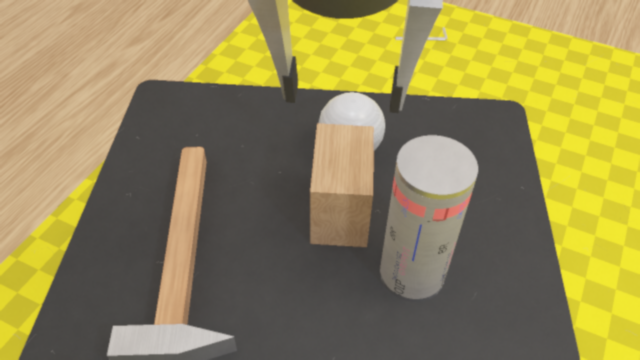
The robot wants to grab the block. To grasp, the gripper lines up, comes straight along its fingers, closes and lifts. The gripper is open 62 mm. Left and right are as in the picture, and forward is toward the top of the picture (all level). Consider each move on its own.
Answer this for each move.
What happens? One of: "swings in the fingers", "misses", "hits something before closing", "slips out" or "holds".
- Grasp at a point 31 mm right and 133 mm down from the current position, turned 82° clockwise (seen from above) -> hits something before closing
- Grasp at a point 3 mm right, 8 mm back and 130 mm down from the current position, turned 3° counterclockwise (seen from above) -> hits something before closing
